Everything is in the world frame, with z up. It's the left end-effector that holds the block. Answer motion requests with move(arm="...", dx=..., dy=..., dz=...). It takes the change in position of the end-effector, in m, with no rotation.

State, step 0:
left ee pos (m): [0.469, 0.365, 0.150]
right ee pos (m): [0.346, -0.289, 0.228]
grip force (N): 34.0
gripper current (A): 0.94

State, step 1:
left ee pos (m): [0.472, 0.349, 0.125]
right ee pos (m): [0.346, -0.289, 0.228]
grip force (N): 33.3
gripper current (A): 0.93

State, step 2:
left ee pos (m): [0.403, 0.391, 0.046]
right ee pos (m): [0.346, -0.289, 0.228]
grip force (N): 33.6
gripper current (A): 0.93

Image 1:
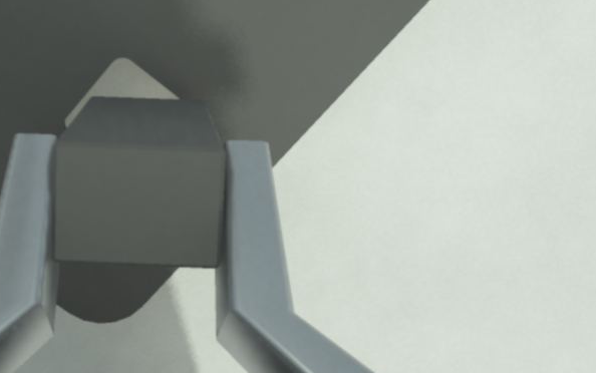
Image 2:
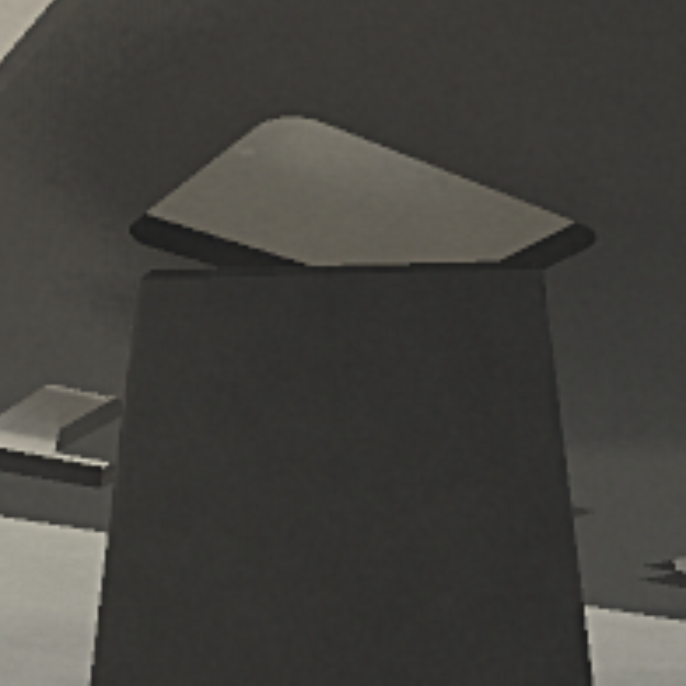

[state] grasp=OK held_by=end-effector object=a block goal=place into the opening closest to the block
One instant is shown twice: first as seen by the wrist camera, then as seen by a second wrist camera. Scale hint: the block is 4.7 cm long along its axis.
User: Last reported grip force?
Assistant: 33.6 N
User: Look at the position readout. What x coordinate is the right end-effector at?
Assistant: 0.346 m
